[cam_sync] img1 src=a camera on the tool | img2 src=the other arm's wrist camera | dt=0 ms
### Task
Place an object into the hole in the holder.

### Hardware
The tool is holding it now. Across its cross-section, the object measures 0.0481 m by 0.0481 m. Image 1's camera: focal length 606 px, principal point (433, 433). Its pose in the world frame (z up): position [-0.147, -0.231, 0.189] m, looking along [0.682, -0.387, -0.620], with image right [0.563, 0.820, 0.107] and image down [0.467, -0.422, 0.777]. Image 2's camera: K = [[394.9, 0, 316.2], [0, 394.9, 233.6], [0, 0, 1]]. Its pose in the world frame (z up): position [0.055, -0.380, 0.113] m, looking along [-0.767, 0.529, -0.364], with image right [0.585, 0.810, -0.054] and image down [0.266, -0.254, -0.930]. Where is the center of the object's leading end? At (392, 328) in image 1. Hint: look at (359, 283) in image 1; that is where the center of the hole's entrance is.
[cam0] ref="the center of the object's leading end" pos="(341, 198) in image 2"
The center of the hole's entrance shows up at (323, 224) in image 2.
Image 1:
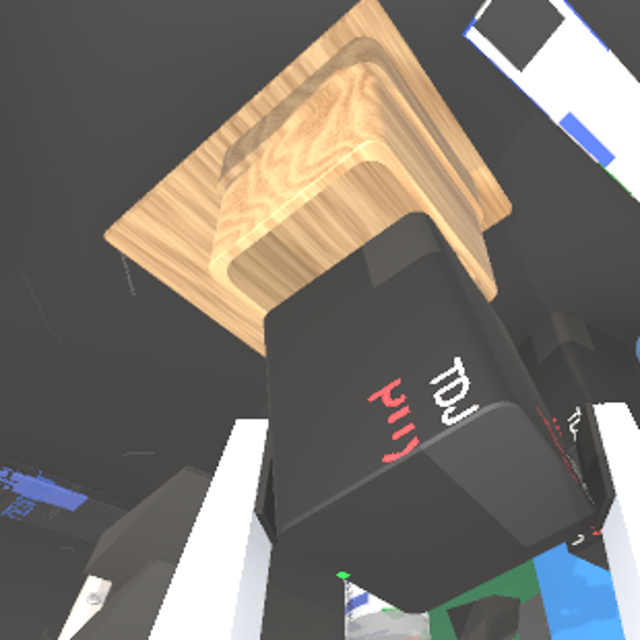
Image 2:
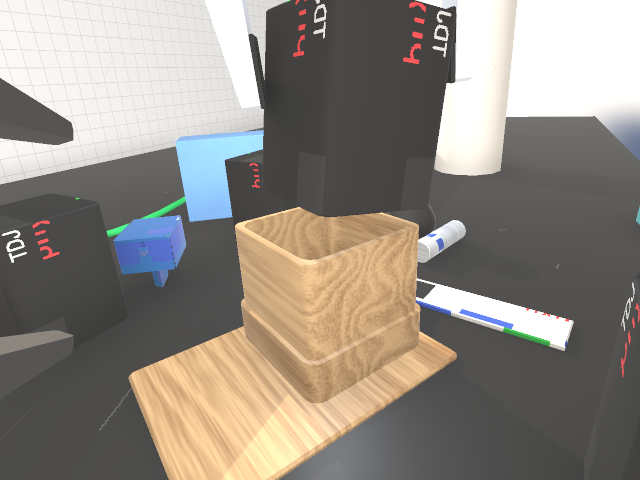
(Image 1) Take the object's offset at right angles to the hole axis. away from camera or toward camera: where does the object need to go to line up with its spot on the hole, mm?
toward camera, 5.3 mm

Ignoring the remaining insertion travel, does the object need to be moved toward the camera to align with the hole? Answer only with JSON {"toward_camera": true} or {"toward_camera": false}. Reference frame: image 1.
{"toward_camera": true}

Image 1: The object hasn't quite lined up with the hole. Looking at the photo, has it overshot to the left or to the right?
It has overshot to the right.

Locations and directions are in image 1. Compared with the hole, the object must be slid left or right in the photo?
Left

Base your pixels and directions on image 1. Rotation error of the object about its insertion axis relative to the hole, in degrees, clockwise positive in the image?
+4.2

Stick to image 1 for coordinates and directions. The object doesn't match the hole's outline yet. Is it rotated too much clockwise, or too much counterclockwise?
It's rotated too much clockwise.

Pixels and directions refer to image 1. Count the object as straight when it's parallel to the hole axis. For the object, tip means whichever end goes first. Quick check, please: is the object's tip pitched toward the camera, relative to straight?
No

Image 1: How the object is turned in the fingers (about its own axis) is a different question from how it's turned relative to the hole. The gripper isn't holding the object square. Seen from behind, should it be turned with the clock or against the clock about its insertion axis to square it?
It should be turned with the clock.
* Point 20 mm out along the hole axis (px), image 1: (362, 334)
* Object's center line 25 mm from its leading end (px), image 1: (411, 392)
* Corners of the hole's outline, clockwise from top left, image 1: (216, 271), (374, 149), (490, 294), (349, 378)
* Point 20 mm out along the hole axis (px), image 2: (320, 176)
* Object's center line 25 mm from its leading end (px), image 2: (347, 131)
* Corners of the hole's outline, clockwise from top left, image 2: (239, 224), (333, 199), (413, 225), (307, 263)
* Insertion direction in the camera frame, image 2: [0.05, 0.93, 0.36]
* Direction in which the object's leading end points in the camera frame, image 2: [-0.06, 0.96, 0.29]
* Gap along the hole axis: 12.3 mm
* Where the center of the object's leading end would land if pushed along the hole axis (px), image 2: (342, 228)
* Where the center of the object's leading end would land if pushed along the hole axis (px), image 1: (389, 298)

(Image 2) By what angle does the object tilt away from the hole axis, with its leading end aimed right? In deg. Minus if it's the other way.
-6.6

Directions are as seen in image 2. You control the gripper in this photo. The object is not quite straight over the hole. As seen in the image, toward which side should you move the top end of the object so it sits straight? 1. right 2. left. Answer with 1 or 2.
2
